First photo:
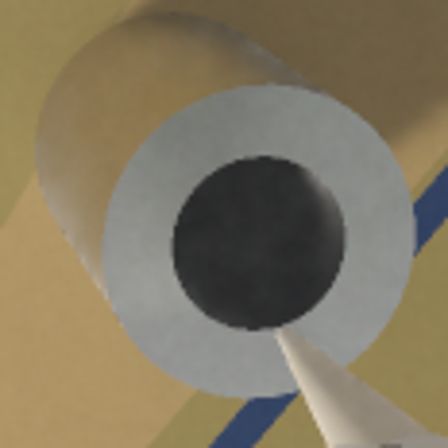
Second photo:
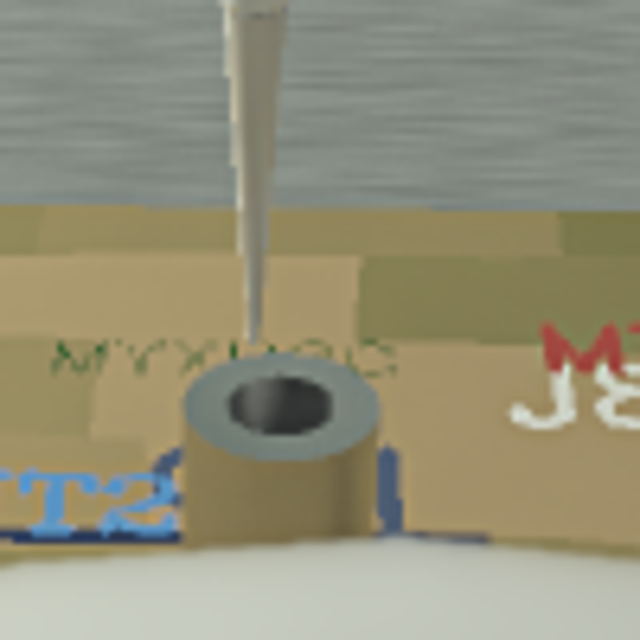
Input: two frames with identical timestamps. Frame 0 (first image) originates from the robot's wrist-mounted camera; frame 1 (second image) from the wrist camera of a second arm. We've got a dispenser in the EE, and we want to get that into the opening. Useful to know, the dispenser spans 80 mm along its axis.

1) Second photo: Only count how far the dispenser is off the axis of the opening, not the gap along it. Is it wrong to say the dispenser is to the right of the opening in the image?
Yes
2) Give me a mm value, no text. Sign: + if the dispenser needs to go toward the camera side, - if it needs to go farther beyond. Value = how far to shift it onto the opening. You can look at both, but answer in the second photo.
-2.8
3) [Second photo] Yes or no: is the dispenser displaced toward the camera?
Yes
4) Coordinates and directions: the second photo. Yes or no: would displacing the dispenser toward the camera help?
No
